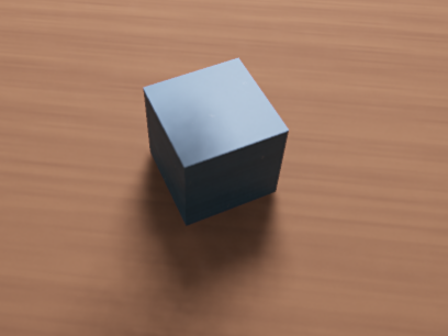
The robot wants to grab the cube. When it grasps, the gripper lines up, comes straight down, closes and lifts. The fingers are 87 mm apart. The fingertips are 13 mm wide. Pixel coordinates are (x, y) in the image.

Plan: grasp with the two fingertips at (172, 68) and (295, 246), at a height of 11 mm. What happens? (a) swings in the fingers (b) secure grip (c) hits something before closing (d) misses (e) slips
b
